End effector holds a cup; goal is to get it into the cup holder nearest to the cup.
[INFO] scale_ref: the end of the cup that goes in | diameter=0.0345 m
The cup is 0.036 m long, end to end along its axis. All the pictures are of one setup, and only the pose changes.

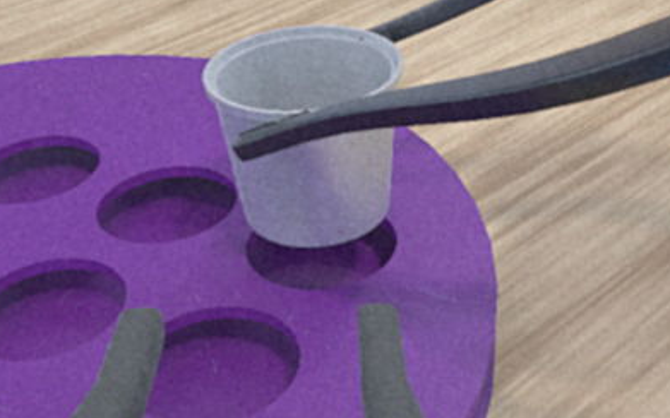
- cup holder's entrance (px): [321, 242]
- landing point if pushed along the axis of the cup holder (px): [321, 242]
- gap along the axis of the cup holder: 11.2 mm

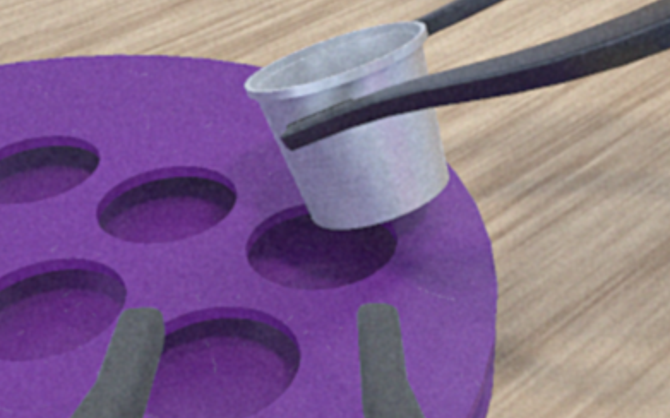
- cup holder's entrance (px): [321, 242]
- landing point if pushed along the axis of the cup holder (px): [381, 227]
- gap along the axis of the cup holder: 9.3 mm

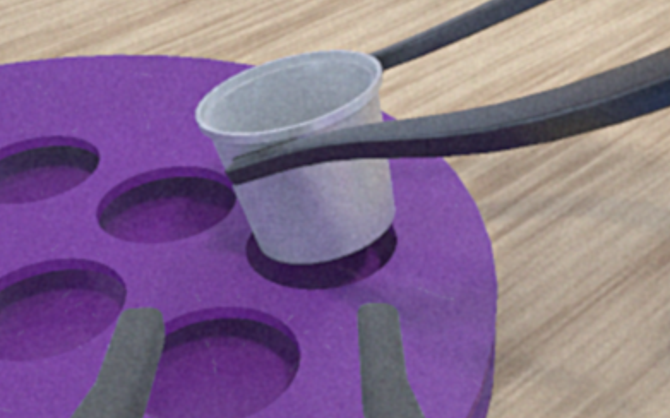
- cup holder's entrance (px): [321, 242]
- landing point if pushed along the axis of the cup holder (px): [327, 234]
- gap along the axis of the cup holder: 3.6 mm

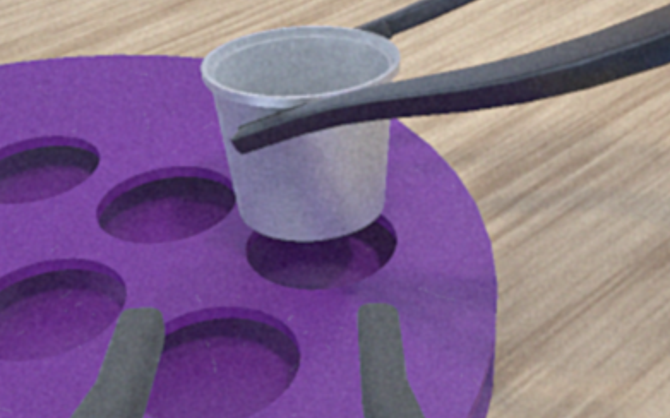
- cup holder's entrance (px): [321, 242]
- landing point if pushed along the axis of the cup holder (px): [316, 242]
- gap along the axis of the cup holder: 11.8 mm

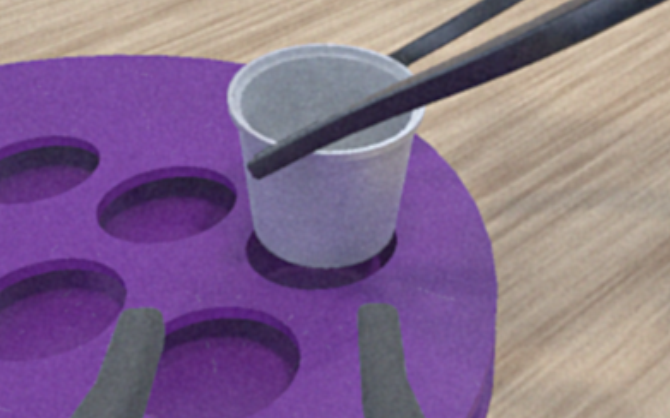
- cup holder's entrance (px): [321, 242]
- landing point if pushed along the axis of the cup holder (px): [326, 236]
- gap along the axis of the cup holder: 5.1 mm

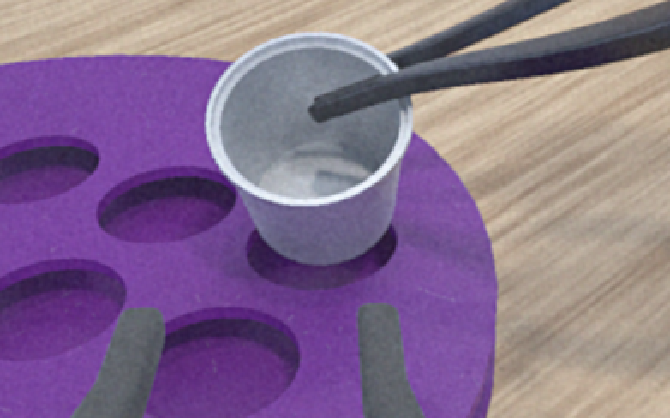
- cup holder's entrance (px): [321, 242]
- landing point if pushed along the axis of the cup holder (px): [326, 235]
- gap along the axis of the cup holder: 10.3 mm
